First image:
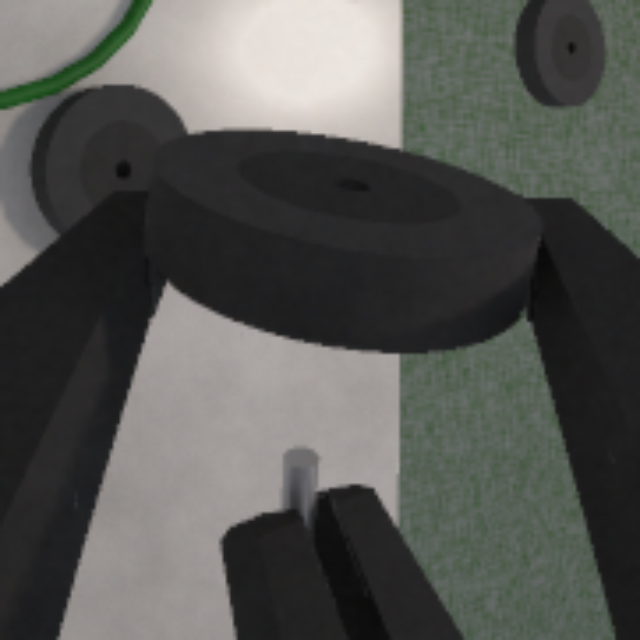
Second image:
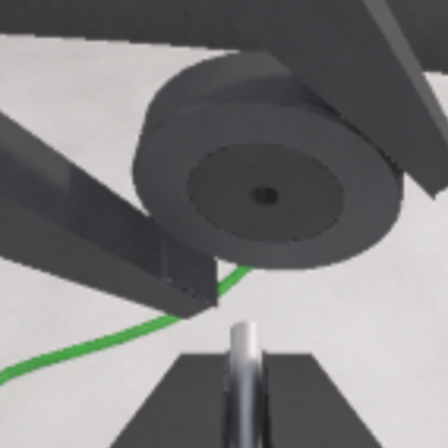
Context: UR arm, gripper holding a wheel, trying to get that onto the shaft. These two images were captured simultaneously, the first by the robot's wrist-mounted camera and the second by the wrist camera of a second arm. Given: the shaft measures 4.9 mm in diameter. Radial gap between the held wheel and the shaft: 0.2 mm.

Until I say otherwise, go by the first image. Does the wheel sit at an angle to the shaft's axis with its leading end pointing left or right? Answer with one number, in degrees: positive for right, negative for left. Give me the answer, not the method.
-6.2

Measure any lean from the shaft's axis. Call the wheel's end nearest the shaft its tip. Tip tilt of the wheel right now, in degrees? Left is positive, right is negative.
+6.2°

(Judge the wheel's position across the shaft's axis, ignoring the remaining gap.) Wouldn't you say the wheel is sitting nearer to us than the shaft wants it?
No

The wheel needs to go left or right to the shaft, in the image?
Left

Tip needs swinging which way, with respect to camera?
Away from the camera.

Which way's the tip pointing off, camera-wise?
Toward the camera.
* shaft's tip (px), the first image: (301, 457)
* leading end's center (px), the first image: (333, 269)
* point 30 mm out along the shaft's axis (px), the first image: (312, 259)
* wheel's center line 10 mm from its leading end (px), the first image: (347, 195)
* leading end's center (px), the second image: (265, 195)
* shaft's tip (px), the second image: (246, 329)
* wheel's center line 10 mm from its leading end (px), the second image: (271, 154)
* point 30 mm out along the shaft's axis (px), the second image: (246, 187)
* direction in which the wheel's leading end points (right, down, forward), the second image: [-0.13, 0.82, -0.55]
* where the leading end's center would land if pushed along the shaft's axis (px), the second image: (267, 328)
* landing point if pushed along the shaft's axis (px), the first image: (321, 450)

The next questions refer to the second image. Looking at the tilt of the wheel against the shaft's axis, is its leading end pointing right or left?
left

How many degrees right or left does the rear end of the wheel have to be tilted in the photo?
7.4° left.
